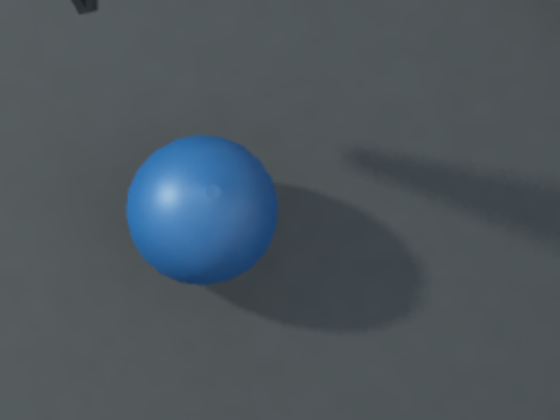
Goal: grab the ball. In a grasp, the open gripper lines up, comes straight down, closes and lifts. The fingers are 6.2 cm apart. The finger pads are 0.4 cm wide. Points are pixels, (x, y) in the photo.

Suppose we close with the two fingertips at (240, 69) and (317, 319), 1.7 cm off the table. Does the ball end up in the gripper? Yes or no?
No
